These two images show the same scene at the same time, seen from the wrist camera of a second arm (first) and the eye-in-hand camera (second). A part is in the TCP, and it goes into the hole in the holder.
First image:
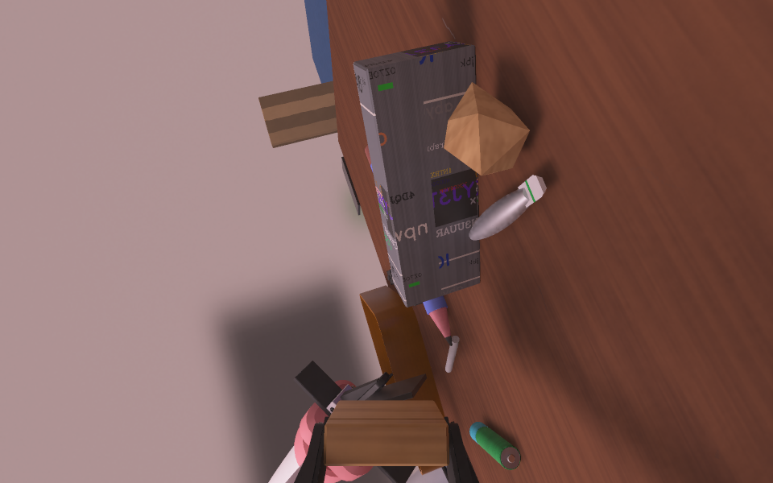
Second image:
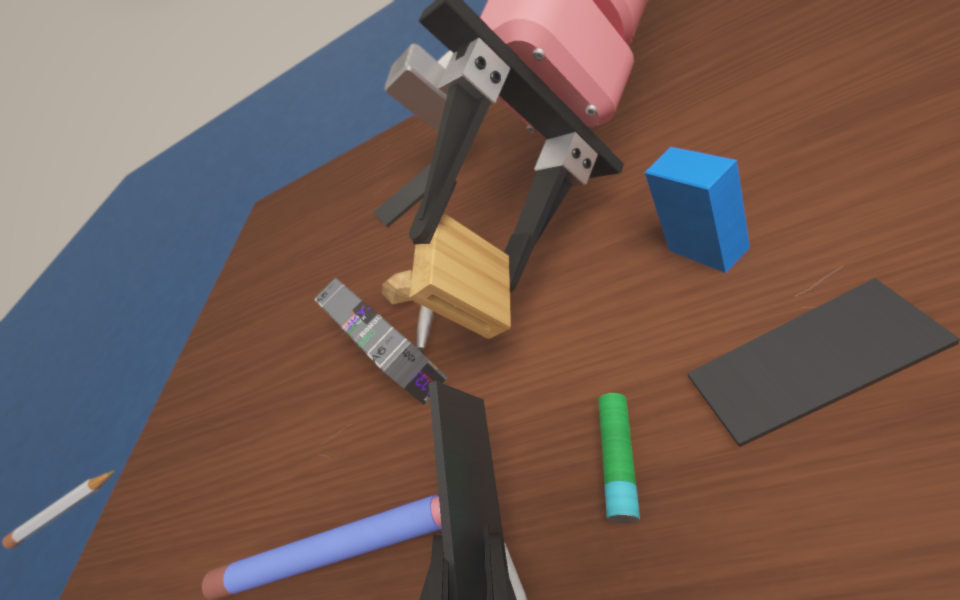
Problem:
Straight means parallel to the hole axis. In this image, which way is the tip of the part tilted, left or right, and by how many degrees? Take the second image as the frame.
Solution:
Left, 9 degrees
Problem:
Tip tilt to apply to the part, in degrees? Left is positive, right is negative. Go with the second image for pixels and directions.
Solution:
-9°
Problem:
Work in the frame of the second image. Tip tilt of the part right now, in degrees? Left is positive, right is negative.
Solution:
+9°
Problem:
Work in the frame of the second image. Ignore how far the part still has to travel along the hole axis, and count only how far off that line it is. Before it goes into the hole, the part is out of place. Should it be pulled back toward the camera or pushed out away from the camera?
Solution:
Pushed out
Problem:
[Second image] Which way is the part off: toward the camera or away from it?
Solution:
Toward the camera, 2 mm.
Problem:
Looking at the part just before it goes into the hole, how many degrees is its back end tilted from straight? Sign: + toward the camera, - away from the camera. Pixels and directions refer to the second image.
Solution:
-7°
